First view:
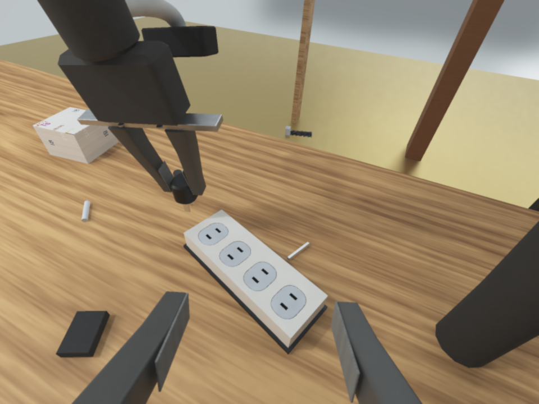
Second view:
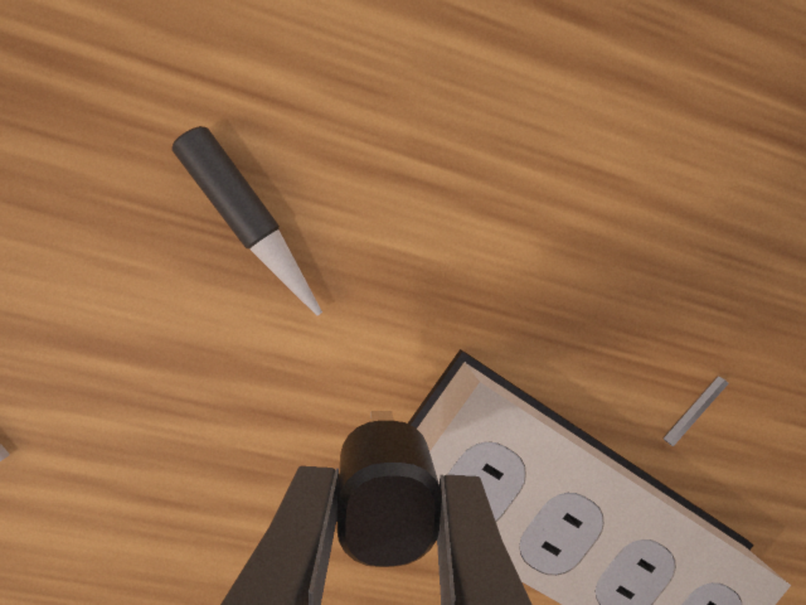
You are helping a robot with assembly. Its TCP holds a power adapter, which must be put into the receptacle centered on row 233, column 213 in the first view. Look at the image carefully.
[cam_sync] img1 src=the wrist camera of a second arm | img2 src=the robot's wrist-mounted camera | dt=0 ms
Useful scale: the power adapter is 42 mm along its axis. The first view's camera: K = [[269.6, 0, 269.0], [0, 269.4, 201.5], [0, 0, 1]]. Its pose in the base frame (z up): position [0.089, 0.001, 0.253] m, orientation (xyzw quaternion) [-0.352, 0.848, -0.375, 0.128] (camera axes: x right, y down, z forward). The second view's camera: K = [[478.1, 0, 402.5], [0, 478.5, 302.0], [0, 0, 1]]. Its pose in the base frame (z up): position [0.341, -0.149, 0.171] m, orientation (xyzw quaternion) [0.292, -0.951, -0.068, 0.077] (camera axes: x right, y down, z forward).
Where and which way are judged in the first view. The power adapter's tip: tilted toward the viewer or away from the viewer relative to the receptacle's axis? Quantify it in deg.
Away, 2°

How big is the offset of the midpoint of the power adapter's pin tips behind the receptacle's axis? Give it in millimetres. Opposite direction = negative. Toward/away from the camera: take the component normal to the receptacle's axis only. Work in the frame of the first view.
38

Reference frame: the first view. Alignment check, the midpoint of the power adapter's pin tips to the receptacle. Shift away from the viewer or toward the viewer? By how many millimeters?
Toward, 38 mm

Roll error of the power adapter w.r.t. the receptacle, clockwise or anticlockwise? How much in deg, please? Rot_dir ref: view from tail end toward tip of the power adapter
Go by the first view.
Anticlockwise, 32°

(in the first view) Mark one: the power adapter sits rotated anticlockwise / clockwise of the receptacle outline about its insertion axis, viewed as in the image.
anticlockwise

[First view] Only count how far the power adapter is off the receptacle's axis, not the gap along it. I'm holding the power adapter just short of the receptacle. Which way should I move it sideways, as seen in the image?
Right.

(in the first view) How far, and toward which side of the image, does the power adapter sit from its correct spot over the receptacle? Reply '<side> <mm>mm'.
left 20mm

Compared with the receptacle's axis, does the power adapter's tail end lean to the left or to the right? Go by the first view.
Left
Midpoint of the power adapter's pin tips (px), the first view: (190, 207)
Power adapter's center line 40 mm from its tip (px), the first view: (183, 180)
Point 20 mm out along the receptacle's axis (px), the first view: (211, 221)
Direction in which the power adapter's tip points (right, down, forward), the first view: [-0.03, 0.70, 0.71]
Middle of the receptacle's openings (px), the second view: (482, 486)
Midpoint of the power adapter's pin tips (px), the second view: (380, 432)
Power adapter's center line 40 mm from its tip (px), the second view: (389, 517)
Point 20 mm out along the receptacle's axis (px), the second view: (500, 523)
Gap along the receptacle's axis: 8 mm
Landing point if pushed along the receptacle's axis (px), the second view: (378, 421)
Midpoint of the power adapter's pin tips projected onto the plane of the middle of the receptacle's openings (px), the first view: (191, 212)

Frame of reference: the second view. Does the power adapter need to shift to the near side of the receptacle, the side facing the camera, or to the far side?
far

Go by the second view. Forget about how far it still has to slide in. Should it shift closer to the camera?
No

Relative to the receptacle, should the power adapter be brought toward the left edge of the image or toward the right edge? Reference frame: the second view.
It should be brought toward the right edge.

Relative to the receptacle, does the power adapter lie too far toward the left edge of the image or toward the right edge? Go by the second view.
It lies too far toward the left edge.
